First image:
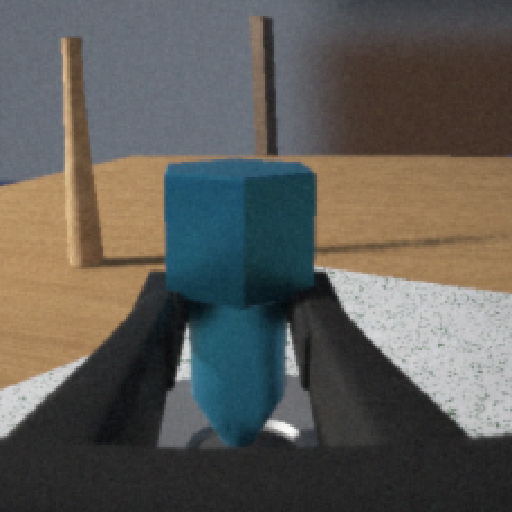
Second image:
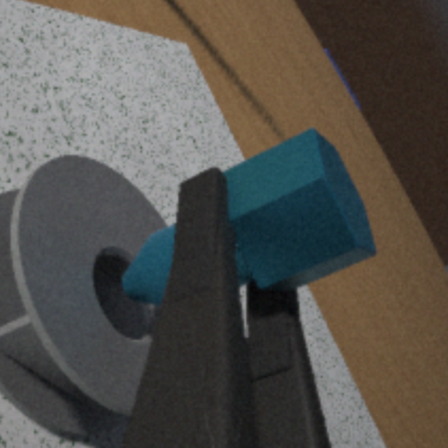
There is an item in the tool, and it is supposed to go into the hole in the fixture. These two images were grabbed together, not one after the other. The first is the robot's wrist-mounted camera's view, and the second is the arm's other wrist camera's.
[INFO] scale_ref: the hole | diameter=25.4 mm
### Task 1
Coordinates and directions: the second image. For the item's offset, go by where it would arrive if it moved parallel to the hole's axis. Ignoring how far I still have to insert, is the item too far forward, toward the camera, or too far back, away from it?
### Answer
It's too far forward.
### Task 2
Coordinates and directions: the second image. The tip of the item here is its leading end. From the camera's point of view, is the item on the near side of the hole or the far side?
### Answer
The near side.
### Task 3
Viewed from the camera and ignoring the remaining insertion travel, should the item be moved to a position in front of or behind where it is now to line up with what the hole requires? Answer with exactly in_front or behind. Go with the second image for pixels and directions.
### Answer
behind
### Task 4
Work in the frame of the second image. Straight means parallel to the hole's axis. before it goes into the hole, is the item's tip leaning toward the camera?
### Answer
yes
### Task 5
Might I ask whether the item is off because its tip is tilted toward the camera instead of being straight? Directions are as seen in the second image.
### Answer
Yes
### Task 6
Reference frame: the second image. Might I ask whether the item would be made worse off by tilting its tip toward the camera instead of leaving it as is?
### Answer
Yes
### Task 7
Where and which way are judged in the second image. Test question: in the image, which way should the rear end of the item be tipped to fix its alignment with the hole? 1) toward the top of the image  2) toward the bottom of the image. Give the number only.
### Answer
1
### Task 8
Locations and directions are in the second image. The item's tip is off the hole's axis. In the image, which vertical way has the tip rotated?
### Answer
Up
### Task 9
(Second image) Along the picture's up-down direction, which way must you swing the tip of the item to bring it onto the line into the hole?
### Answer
Downward
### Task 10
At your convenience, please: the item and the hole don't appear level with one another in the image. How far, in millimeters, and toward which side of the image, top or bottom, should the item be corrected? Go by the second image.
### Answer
Toward the bottom, 1.3 mm
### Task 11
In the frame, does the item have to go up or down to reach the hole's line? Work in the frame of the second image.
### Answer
It has to go down in the frame.
